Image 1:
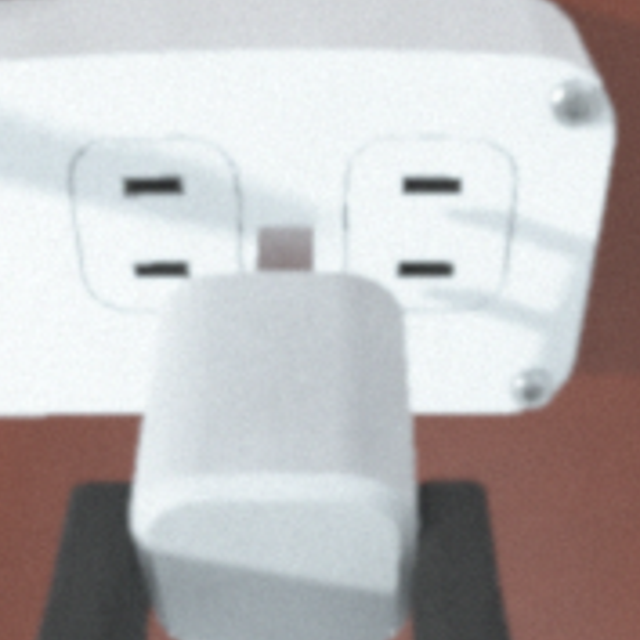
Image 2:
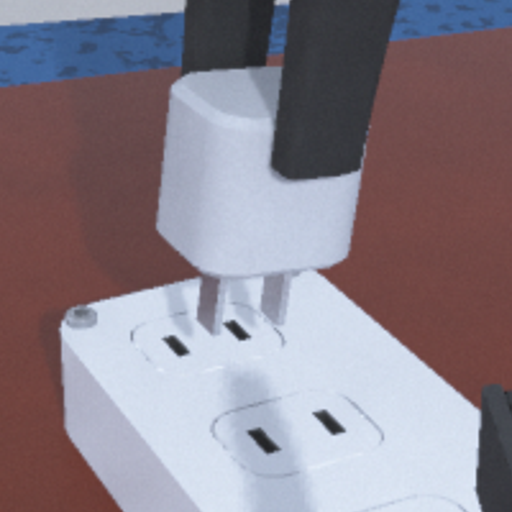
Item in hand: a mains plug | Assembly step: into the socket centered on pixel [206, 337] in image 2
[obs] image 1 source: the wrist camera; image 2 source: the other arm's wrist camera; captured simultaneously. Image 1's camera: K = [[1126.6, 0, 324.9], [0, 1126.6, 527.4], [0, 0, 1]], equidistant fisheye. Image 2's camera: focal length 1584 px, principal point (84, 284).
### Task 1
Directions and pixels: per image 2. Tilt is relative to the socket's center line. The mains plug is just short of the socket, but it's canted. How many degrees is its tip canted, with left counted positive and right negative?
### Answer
+6°
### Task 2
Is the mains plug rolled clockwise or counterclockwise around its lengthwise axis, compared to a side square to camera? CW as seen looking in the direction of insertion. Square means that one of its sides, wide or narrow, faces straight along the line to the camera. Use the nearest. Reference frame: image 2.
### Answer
counterclockwise
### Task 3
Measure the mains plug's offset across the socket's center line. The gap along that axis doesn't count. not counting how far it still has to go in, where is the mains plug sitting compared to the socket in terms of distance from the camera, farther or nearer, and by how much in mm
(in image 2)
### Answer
nearer, 16.3 mm
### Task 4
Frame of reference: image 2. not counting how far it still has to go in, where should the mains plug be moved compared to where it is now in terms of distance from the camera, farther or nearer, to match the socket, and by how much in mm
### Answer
farther, 16.3 mm
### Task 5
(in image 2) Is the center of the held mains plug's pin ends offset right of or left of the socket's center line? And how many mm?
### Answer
6.0 mm right
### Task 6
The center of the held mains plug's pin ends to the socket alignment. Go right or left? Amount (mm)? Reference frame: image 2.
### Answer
6.0 mm left
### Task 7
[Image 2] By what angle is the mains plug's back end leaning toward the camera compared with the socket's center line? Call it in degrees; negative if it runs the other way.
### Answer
-3
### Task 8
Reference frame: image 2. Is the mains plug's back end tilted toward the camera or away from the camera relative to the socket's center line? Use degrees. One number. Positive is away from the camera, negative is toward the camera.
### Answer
+3
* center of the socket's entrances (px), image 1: (428, 228)
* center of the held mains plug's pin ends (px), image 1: (288, 270)
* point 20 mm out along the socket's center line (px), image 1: (441, 323)
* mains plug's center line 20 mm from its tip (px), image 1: (283, 398)
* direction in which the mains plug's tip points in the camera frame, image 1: [0.00, -0.82, 0.58]
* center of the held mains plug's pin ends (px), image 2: (240, 324)
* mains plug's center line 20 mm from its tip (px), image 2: (254, 220)
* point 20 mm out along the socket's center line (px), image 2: (206, 243)
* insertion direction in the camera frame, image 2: [0.04, 0.87, 0.49]
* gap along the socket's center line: 12.7 mm
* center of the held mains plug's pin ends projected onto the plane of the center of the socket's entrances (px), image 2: (239, 385)
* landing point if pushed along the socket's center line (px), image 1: (291, 213)
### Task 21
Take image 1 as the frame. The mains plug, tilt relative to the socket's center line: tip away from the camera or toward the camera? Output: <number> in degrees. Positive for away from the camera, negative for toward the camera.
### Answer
-7
